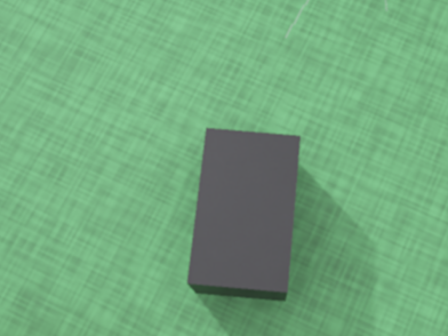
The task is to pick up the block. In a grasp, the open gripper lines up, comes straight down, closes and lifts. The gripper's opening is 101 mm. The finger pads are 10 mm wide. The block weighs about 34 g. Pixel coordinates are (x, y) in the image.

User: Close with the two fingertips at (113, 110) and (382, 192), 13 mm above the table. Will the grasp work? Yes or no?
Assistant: Yes
